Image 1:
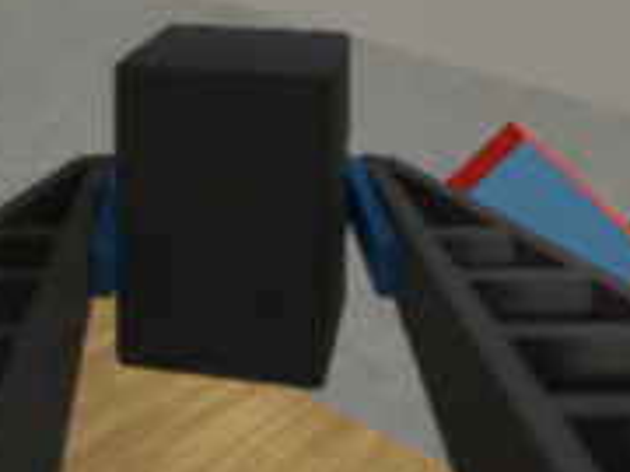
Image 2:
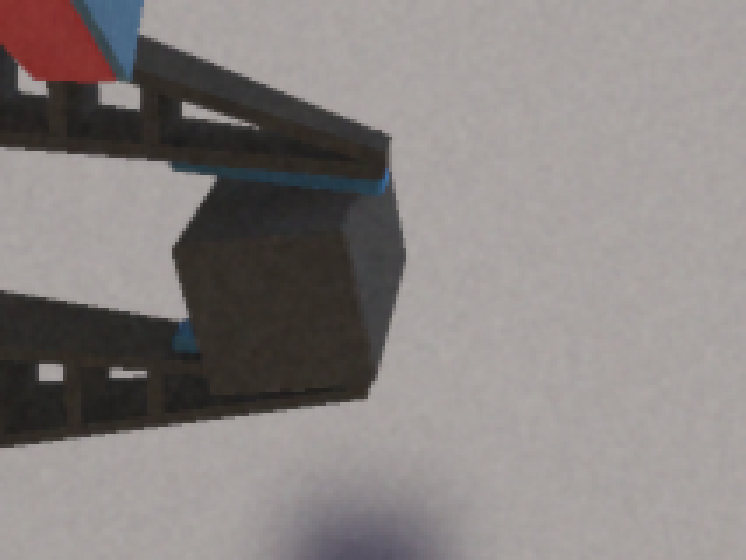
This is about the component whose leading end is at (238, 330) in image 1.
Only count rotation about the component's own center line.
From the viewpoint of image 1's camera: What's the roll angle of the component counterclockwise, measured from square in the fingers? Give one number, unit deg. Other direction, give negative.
-14
